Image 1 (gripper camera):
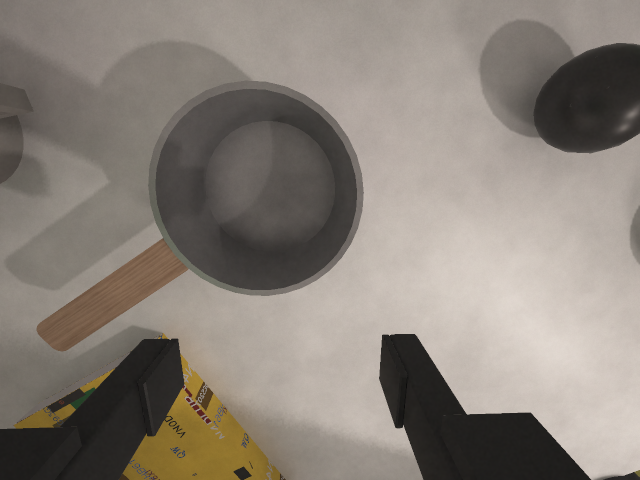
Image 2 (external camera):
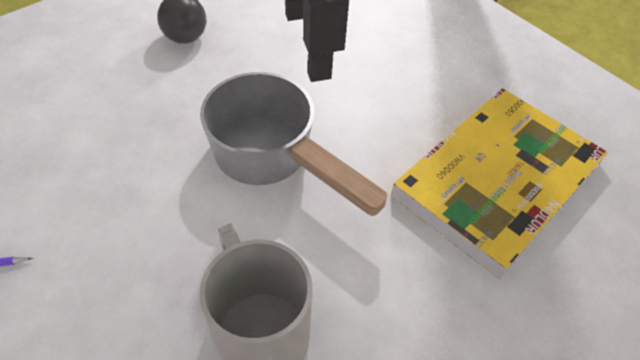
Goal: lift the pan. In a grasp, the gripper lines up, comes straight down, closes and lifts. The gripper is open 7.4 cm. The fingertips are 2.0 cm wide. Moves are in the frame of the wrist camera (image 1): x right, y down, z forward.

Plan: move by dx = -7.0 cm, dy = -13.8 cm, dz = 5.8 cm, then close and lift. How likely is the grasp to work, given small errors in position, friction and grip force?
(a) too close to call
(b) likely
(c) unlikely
c

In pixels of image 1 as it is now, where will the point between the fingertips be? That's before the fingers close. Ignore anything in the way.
(174, 78)
